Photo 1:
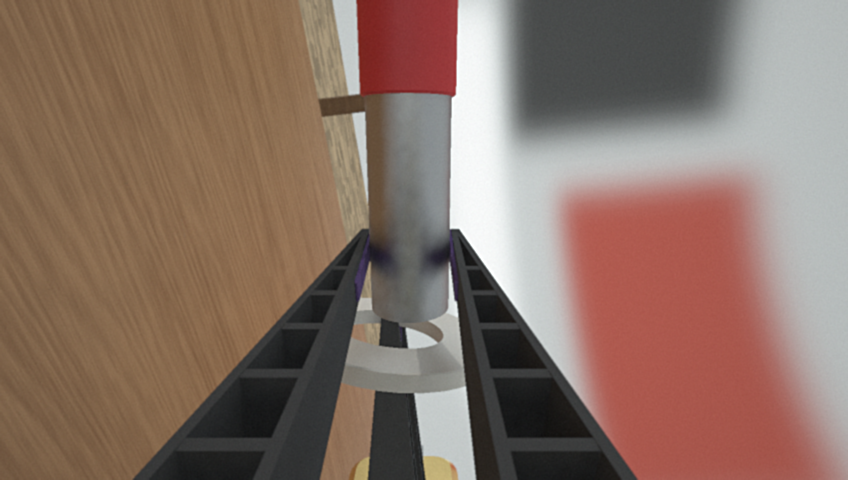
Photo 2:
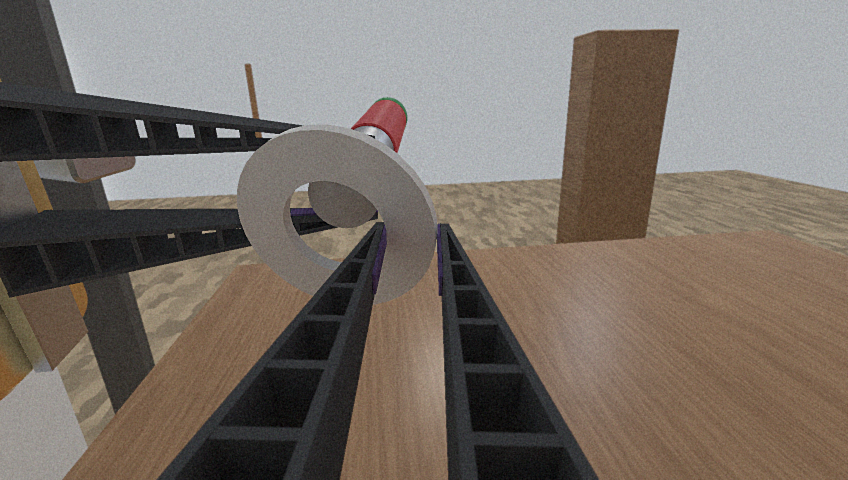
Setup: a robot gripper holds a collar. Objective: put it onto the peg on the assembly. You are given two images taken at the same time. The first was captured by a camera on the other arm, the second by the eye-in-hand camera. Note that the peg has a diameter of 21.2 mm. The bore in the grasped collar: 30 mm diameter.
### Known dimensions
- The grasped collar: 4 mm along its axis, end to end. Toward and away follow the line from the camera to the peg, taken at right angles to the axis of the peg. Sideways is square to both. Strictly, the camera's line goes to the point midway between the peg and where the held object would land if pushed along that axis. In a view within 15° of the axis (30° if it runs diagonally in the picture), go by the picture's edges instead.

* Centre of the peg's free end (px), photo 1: (410, 305)
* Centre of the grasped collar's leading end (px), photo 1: (390, 326)
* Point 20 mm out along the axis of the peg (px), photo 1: (410, 369)
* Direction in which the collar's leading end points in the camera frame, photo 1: [0.15, -0.98, -0.10]
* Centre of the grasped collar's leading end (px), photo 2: (339, 221)
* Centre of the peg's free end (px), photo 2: (343, 195)
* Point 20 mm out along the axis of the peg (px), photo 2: (328, 222)
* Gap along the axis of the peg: 6.4 mm
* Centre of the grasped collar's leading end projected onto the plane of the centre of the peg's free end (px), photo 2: (343, 213)
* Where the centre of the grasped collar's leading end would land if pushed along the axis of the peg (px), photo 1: (390, 305)
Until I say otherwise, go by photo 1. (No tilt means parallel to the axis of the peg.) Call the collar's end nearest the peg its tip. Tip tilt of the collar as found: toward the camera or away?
As found, the tip is tilted 8° away from the camera.
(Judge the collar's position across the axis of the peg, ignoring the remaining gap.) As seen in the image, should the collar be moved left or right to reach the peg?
Right
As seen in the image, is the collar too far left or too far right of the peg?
Too far left
